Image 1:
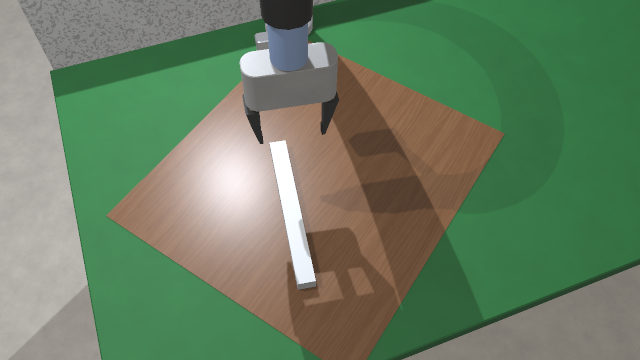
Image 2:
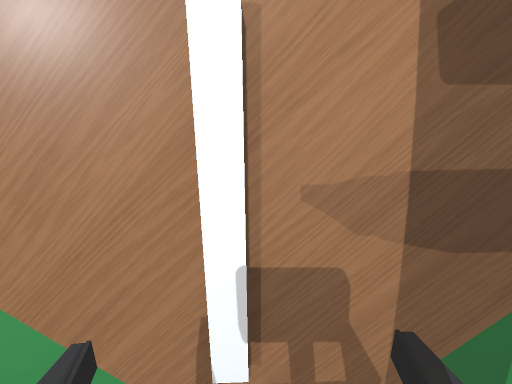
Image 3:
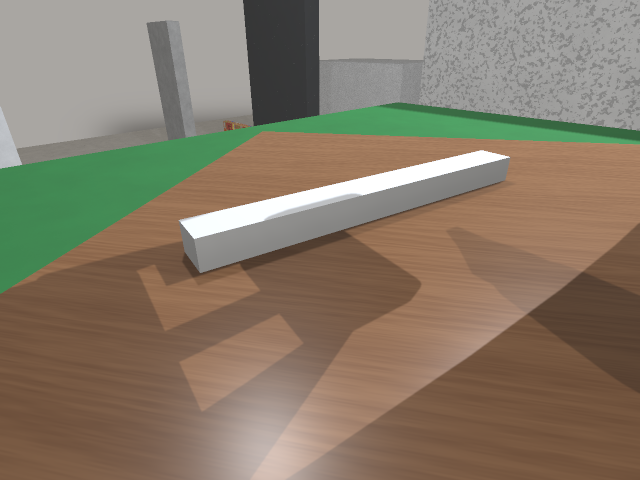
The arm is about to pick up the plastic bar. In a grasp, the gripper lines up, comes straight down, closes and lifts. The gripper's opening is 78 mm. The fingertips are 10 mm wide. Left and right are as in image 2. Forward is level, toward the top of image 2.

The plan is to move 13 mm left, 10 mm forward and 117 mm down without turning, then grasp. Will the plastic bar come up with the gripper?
No
